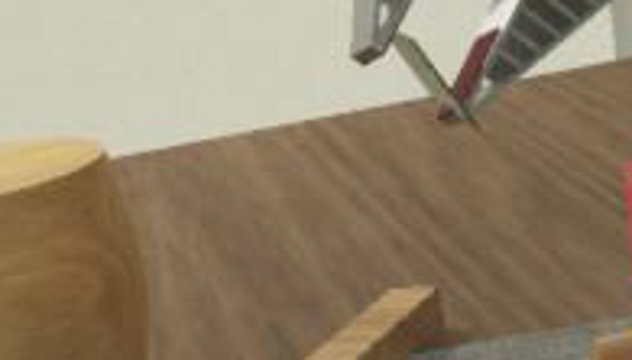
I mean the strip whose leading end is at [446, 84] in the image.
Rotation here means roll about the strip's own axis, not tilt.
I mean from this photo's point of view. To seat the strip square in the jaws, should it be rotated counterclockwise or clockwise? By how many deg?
Counterclockwise, 17°

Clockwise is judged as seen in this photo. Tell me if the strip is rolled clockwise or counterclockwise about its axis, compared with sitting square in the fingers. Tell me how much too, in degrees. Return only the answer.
Clockwise, 17°

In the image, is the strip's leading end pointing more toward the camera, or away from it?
Toward
